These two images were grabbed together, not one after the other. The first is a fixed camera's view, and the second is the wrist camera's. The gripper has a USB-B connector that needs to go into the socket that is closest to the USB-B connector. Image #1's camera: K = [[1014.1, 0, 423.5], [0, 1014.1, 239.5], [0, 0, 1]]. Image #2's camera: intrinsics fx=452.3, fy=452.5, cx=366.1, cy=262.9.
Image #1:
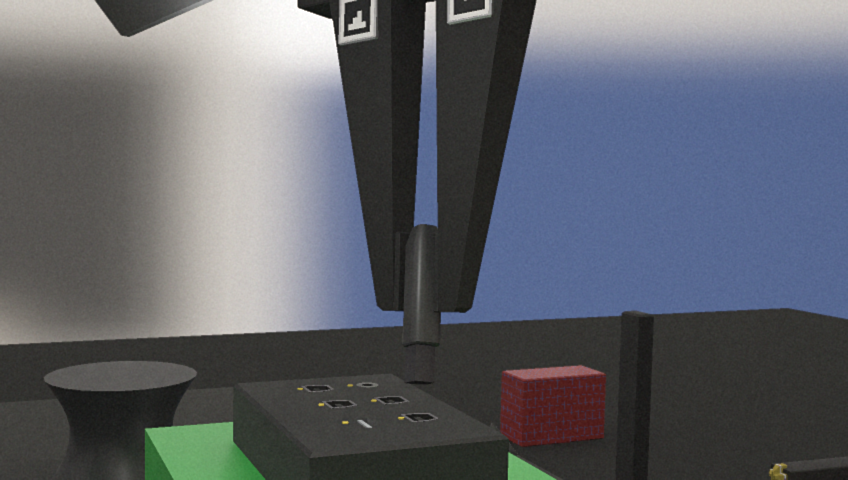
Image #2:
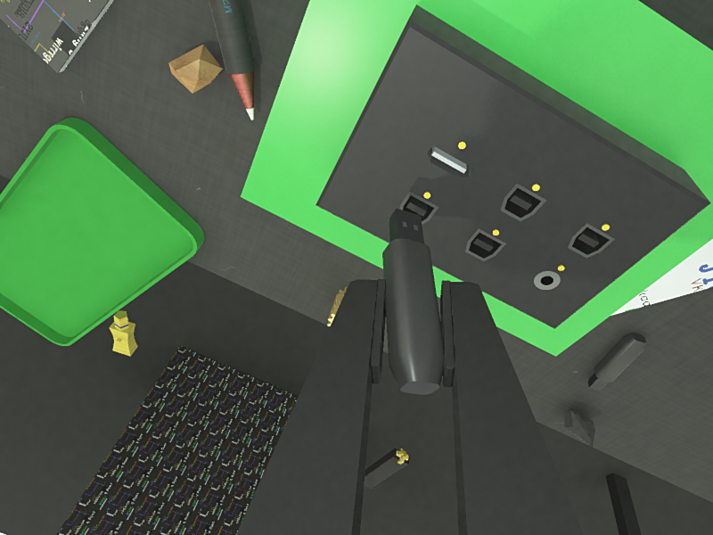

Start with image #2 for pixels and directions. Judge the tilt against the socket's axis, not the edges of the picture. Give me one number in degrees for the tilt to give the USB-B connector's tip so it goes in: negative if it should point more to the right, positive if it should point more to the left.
-12.8°
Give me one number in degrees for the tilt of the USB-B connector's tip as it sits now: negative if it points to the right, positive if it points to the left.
+12.8°
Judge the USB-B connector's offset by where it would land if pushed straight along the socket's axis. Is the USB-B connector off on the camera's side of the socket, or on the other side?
the camera's side
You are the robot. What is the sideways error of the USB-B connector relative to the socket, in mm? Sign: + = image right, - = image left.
-3.6 mm
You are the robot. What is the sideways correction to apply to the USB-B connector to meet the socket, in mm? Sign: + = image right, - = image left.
+3.6 mm
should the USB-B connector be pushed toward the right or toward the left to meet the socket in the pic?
toward the right
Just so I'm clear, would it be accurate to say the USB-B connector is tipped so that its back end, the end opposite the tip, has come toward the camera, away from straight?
No
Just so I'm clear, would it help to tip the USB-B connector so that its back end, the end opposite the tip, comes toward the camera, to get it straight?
Yes
